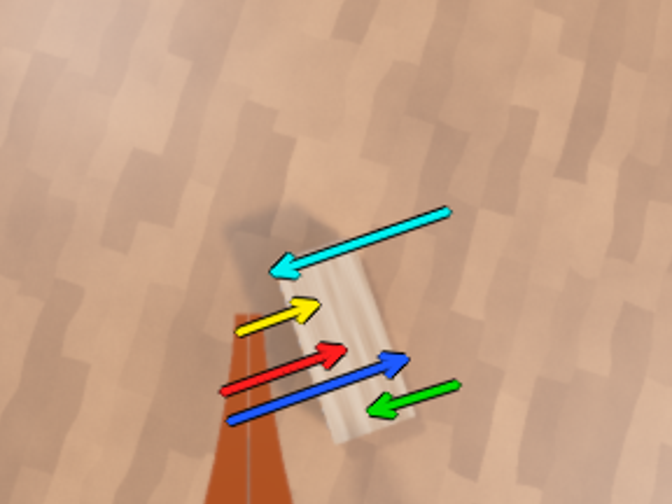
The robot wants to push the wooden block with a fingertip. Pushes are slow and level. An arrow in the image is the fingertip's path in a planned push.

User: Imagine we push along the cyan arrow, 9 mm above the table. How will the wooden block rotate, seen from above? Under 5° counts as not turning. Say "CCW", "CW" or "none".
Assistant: CCW
